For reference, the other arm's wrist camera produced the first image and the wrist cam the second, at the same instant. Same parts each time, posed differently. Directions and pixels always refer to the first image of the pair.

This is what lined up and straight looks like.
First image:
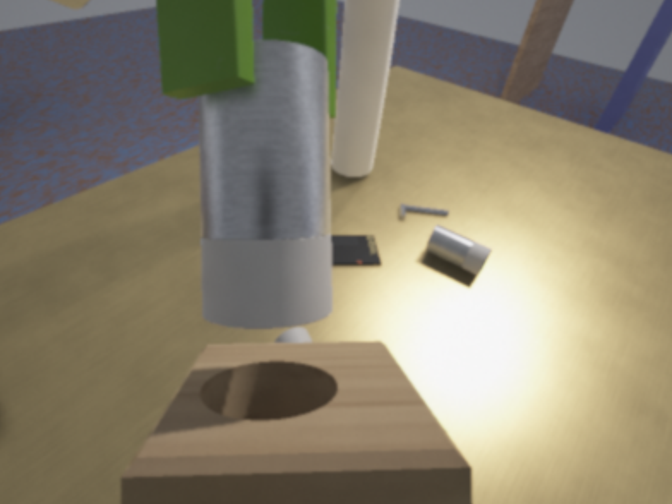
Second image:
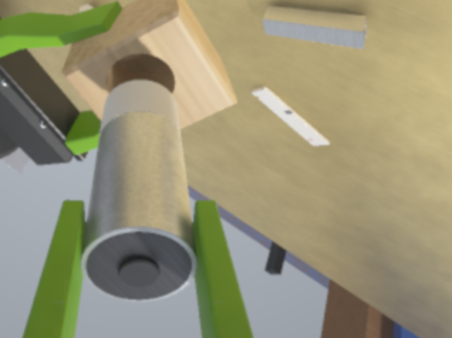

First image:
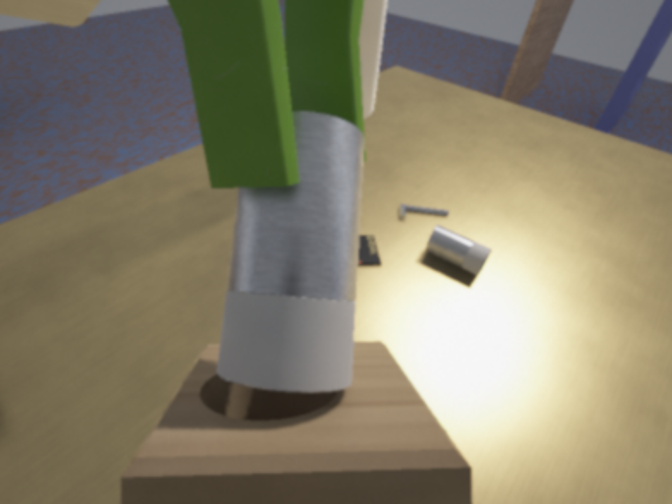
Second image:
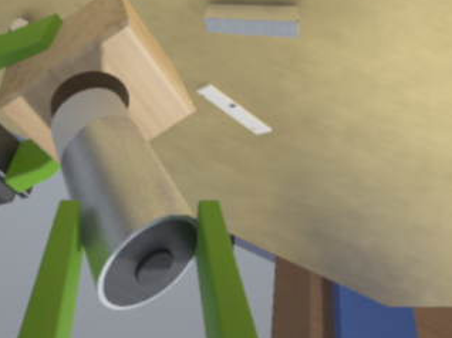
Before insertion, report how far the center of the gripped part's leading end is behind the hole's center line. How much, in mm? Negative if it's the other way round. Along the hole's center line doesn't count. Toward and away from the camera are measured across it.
-3.4

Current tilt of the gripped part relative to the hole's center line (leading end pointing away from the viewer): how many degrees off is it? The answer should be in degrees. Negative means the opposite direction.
-12

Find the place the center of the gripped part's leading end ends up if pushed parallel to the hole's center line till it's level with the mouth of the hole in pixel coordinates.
(284, 392)

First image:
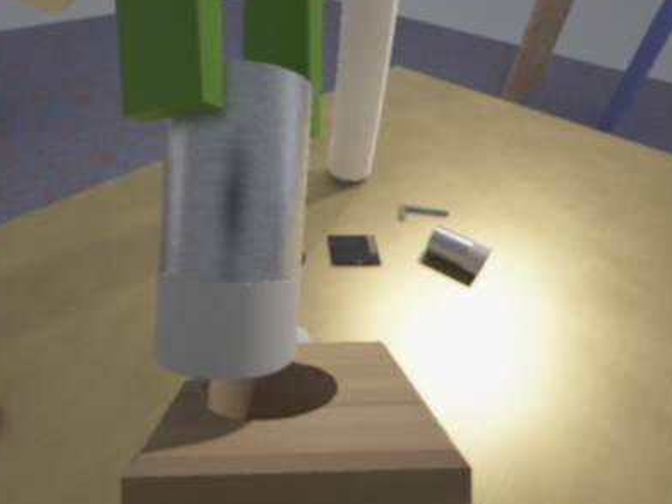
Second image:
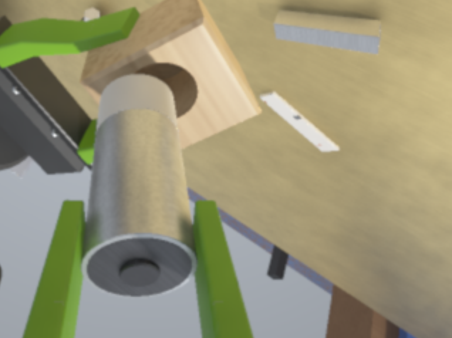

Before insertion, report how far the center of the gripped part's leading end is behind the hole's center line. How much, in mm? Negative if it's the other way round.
-5.5

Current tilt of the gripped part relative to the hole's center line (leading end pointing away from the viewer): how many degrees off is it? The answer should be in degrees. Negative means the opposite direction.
2

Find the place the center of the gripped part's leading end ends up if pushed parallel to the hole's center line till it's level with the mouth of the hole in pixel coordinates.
(226, 401)
